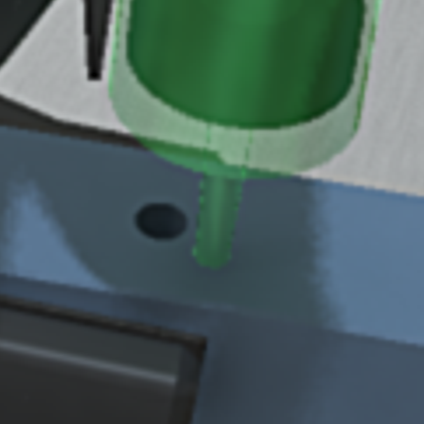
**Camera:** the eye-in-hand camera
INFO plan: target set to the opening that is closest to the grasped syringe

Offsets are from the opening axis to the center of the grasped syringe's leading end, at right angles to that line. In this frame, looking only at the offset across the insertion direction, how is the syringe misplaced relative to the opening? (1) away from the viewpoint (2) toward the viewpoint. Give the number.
2
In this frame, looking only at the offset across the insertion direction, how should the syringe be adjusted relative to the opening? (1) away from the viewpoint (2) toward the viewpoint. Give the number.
1
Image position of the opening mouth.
(161, 221)
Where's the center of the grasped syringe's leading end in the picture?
(211, 255)
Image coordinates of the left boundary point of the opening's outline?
(134, 217)
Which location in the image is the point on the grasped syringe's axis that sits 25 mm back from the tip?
(245, 18)
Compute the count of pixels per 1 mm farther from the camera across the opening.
7.7
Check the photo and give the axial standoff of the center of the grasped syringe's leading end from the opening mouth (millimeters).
0.8 mm
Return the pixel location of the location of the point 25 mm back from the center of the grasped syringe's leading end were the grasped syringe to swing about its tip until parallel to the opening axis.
(245, 18)
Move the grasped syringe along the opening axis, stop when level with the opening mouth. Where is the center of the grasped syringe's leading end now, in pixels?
(210, 262)
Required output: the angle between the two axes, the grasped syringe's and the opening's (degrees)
0.0°
